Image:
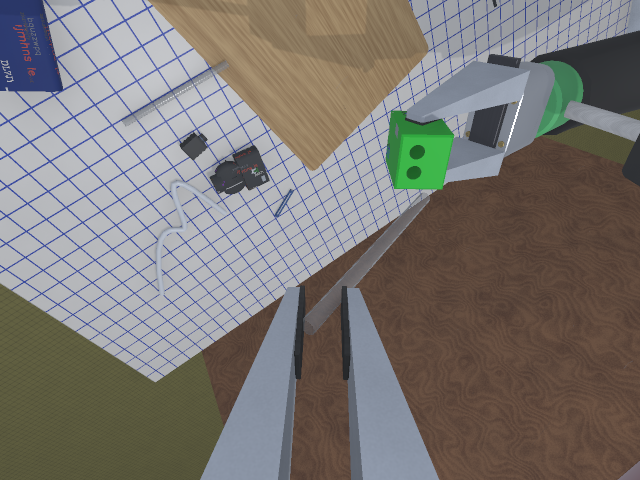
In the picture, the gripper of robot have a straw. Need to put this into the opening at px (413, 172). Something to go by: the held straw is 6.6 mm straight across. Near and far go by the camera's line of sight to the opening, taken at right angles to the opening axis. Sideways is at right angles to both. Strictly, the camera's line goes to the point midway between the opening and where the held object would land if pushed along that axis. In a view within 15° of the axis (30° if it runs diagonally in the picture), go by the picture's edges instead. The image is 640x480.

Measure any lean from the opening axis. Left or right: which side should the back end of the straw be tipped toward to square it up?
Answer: Right
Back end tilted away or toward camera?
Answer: toward
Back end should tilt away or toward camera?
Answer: away
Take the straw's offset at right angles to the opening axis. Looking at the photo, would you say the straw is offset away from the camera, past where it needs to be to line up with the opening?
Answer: Yes
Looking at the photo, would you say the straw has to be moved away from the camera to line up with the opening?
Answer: No
